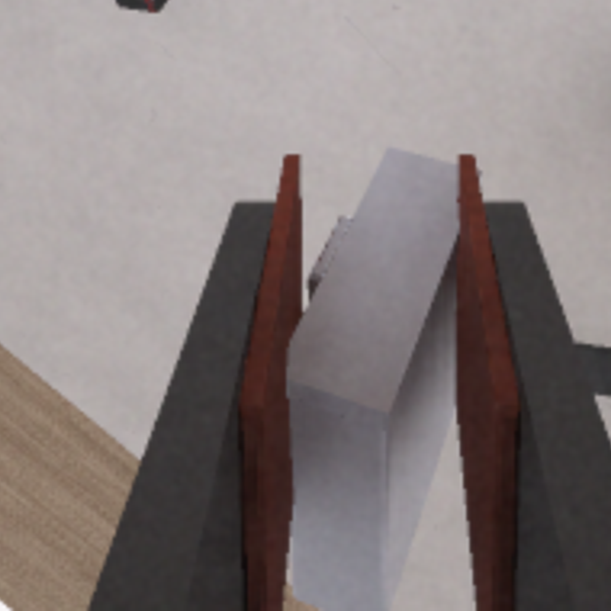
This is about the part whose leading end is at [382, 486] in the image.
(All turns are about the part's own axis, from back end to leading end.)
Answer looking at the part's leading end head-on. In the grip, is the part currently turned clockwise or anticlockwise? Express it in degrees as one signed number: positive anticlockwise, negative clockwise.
20
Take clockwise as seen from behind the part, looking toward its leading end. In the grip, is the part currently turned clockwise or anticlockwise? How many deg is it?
clockwise, 20 degrees
